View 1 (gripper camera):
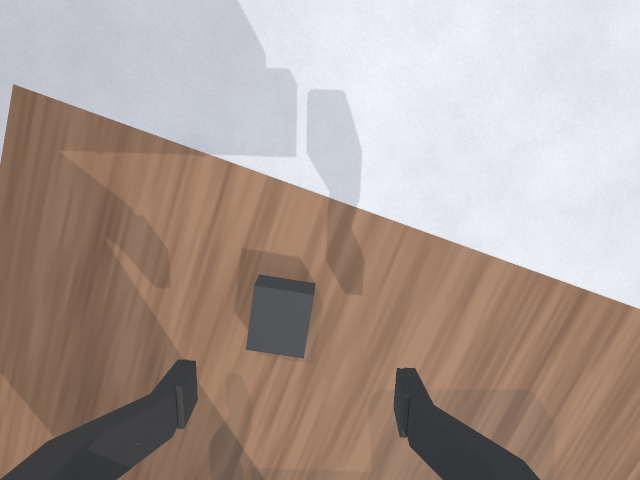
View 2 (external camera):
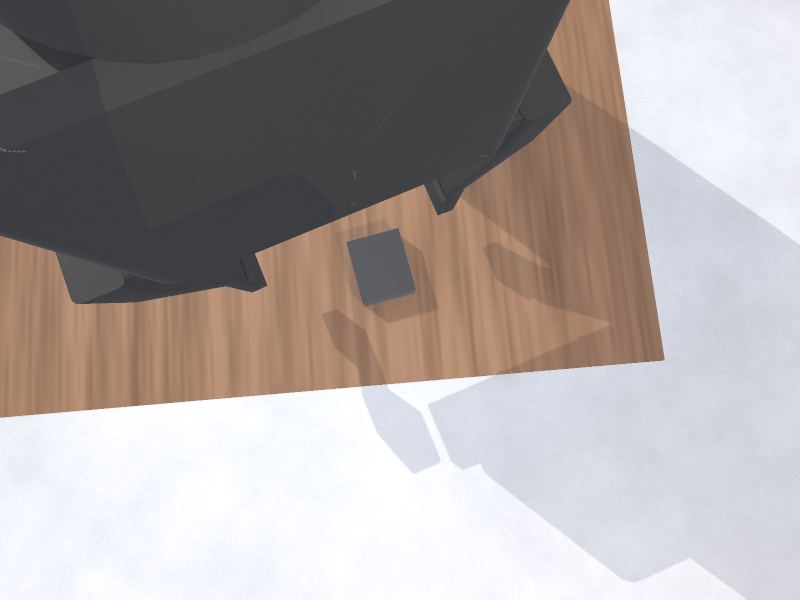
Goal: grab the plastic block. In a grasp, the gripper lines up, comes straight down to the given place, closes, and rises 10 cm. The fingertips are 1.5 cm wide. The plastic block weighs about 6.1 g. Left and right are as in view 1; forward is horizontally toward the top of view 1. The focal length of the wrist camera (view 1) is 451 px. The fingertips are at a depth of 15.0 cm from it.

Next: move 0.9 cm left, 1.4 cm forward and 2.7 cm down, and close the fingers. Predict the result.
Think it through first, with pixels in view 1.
Open fingertips: (191, 308) and (363, 314)
Their height above the table: 0.5 cm
Way in: clear.
The fingers overlap it by 0.7 cm from their tips.
Width at the pads: 2.2 cm
Once gripped, the pads press on it head-on.
Weight: about 6.1 g
Center of mass: (281, 316), 0.1 cm horizontally from the middle of where it's gripped
The pads can hold that.
Answer: It's held firmly, and lifts cleanly.
